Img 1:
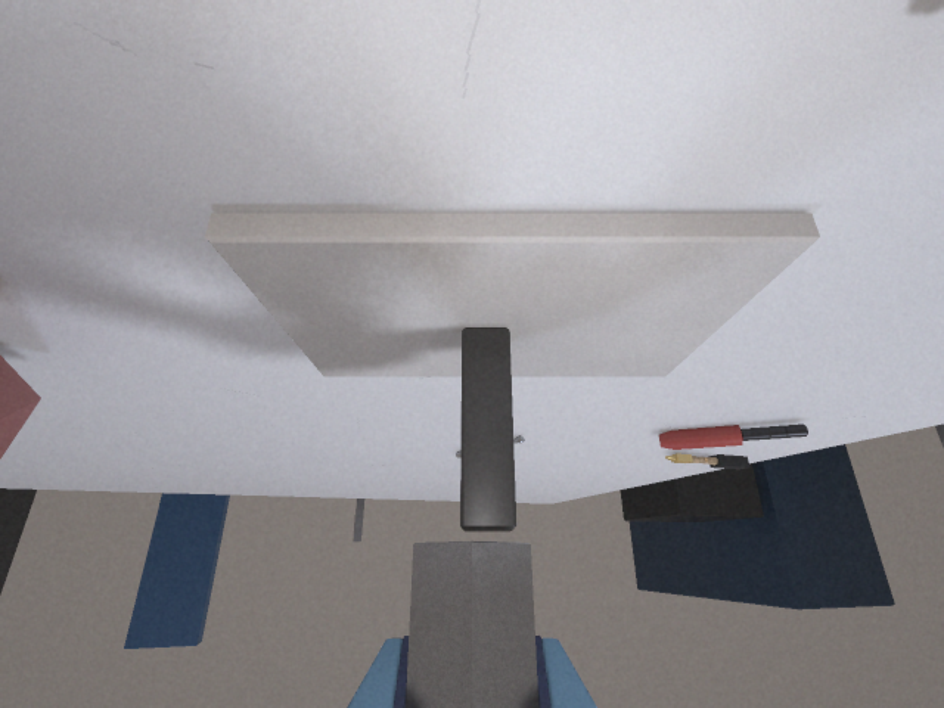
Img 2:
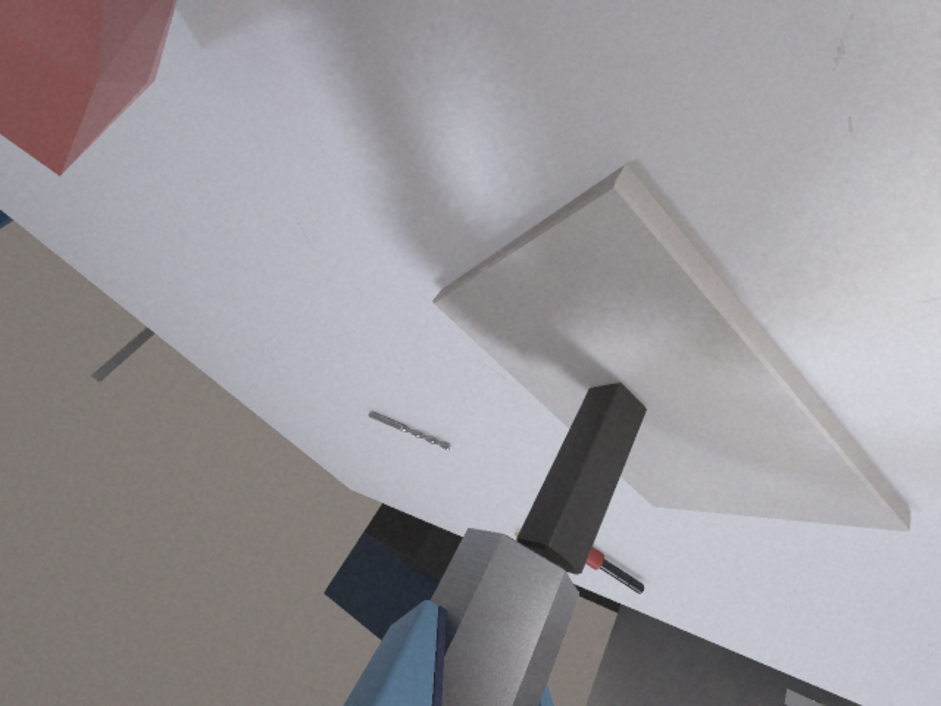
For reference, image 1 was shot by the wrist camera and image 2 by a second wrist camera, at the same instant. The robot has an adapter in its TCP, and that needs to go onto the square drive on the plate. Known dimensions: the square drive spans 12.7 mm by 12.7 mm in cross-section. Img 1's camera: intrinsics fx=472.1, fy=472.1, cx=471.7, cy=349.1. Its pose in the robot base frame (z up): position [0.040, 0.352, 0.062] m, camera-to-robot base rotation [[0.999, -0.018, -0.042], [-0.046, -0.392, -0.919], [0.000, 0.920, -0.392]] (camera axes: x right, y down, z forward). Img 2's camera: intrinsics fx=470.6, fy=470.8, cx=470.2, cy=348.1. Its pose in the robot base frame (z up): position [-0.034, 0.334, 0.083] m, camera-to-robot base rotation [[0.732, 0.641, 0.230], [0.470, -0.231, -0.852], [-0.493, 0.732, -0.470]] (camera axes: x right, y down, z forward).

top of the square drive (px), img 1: [487, 530]
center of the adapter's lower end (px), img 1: [472, 544]
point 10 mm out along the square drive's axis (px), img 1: [488, 578]
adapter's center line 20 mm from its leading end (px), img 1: [472, 642]
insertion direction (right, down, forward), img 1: [0.00, -0.92, 0.39]
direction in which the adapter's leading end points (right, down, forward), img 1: [0.00, -0.91, 0.42]
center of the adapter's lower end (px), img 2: [523, 559]
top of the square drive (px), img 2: [546, 558]
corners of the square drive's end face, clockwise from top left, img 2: [518, 543], [545, 550], [576, 574], [547, 566]
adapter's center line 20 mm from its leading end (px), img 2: [485, 644]
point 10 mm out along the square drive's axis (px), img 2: [528, 599]
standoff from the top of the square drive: 2.8 mm
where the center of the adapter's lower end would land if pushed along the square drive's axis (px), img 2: [528, 548]
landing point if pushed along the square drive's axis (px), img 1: [472, 531]
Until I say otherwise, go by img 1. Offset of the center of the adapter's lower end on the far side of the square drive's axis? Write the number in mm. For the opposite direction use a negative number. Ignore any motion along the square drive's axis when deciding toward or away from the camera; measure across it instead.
3.2
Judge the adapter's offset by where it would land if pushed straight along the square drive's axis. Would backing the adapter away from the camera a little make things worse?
Yes
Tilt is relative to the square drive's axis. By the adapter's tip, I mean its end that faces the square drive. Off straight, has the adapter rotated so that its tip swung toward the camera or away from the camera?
Away from the camera
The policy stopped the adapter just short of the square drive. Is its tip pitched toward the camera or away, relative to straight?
Its tip is pitched away from the camera.
